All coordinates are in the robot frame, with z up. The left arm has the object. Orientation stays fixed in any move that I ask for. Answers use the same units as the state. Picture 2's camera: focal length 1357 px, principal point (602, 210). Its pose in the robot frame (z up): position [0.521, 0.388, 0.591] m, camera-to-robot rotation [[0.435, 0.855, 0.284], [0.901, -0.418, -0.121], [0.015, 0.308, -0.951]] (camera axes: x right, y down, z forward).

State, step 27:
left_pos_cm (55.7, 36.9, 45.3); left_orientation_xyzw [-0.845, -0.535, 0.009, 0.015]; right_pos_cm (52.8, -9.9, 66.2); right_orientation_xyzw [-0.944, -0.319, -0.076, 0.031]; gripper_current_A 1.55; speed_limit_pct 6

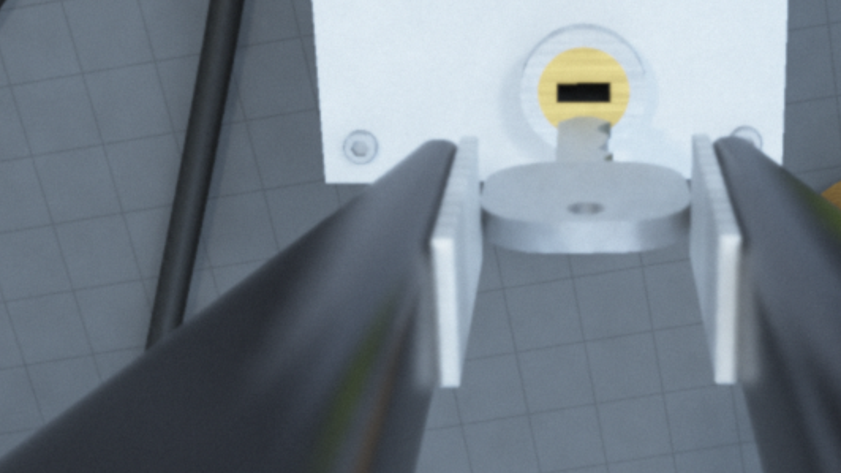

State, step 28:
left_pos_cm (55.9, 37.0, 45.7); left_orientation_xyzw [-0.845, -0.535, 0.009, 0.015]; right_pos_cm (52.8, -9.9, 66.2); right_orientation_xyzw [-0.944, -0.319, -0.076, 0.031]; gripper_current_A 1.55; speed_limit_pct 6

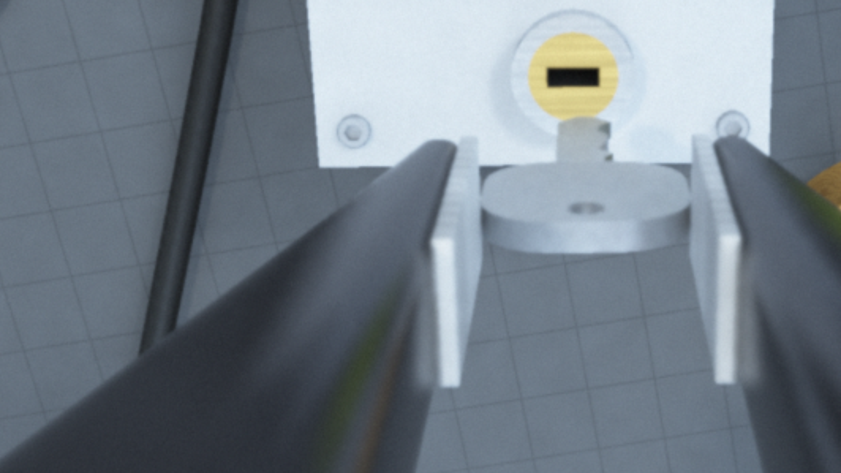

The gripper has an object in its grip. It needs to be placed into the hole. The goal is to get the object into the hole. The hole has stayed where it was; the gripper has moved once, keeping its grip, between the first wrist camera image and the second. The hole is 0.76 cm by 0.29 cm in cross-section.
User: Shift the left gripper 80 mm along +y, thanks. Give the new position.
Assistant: (55.9, 45.0, 45.7)
